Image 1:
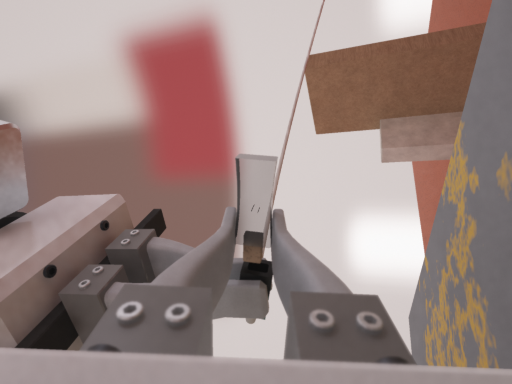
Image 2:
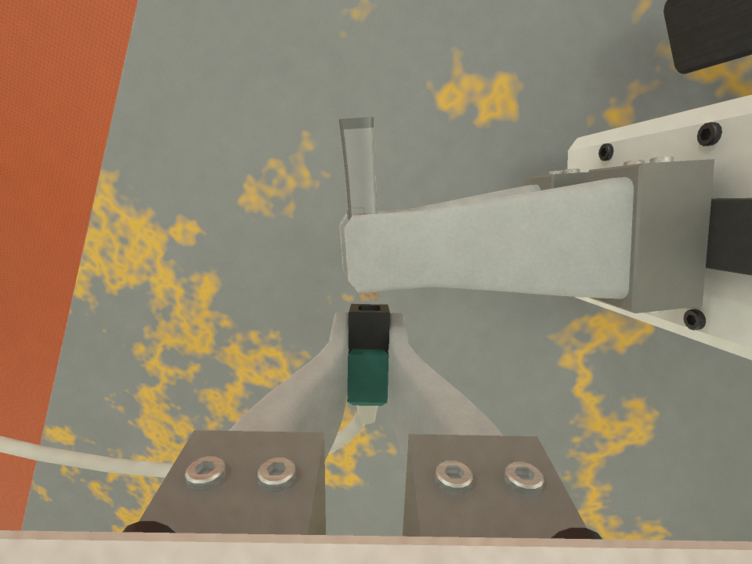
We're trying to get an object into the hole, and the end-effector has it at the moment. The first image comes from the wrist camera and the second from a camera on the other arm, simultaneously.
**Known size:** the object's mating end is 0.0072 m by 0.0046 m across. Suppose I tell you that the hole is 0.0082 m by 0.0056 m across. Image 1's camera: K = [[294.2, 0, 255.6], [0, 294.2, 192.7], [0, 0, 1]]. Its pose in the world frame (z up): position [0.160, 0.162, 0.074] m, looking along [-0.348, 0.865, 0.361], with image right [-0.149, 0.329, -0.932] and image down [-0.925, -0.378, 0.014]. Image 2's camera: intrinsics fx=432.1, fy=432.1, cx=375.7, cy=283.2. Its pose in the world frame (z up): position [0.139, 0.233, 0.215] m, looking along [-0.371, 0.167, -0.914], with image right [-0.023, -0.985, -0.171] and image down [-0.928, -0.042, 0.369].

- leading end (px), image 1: (252, 259)
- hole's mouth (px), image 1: (258, 266)
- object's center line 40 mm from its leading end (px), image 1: (256, 160)
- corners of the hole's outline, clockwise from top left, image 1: (249, 260), (269, 264), (267, 273), (246, 269)
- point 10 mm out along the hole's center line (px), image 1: (261, 246)
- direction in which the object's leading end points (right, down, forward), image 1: [-0.04, 0.94, 0.34]
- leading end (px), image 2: (369, 297)
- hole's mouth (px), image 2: (369, 307)
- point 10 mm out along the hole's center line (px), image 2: (370, 268)
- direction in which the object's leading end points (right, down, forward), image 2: [0.06, 0.98, 0.19]
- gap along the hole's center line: 3 mm
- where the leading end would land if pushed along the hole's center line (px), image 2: (369, 309)
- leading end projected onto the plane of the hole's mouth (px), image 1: (251, 265)
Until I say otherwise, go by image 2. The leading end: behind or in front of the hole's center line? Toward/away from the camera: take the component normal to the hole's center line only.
in front
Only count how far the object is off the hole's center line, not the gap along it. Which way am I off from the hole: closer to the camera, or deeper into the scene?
Closer to the camera.
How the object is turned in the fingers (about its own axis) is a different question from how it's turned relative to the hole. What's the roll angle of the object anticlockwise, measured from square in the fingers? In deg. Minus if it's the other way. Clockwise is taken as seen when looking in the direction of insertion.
-9
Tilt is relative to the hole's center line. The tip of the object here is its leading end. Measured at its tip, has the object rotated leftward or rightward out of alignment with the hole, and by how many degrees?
Rightward, 5°
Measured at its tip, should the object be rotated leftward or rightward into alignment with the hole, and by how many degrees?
Leftward, 5°
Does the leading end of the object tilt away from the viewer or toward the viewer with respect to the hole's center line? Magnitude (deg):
away, 5°
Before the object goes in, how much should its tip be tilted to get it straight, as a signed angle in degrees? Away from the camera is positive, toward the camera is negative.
-5°
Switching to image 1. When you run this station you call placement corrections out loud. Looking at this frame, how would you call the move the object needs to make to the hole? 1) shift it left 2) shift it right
2
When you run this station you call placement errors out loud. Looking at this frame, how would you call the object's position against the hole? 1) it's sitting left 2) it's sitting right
1
